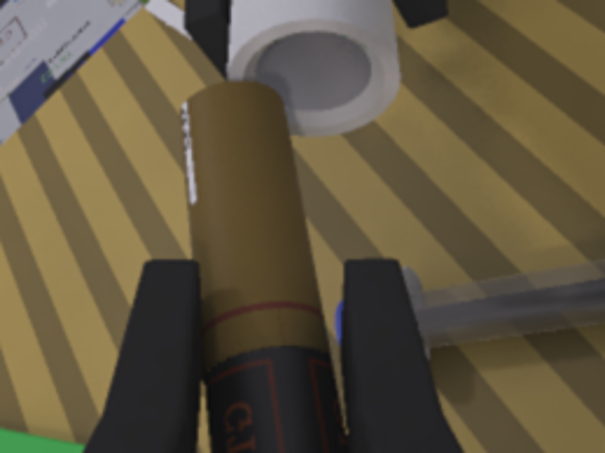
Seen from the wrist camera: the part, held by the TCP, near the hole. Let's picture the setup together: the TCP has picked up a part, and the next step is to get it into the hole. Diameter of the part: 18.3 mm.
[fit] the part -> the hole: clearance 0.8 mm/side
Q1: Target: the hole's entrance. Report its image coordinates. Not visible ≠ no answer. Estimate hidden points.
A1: (313, 81)
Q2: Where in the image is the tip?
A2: (231, 111)
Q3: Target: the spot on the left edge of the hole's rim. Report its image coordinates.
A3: (254, 80)
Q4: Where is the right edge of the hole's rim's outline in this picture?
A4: (372, 82)
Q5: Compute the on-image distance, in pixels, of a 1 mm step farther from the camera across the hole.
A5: 4.0
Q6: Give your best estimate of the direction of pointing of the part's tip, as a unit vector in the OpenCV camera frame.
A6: [-0.14, -0.74, 0.65]
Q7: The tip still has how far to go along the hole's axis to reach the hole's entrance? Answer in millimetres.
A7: 2 mm
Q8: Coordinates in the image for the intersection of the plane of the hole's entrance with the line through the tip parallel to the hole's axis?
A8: (232, 104)
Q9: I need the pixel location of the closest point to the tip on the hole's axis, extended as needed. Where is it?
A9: (313, 88)
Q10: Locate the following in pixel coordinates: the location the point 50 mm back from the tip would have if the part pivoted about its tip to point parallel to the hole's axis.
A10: (216, 396)
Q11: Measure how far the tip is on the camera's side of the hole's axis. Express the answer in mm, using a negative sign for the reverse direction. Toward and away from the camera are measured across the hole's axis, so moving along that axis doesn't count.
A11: -6
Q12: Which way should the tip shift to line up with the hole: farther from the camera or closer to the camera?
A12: Closer
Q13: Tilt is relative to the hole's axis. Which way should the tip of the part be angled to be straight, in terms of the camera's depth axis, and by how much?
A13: Away from the camera, 5°
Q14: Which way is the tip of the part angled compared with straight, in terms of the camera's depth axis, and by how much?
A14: Toward the camera, 5°
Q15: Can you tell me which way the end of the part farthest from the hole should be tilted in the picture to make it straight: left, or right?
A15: Left
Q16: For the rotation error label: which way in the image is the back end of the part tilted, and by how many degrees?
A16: Right, 9°
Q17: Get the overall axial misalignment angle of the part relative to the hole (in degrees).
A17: 10°
